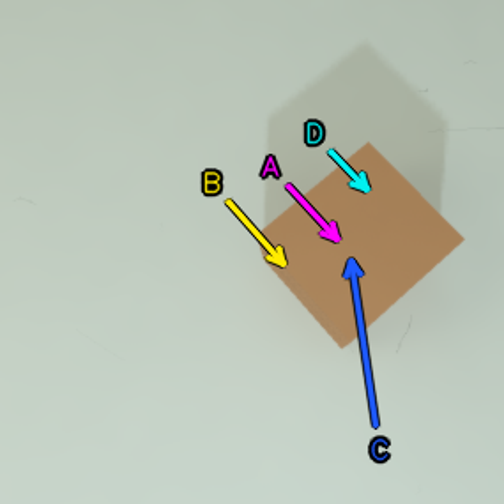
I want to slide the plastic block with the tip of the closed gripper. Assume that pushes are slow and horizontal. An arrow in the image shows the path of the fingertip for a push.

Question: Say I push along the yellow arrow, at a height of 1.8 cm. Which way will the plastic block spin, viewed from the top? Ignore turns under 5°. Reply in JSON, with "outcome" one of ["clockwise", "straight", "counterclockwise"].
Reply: {"outcome": "counterclockwise"}
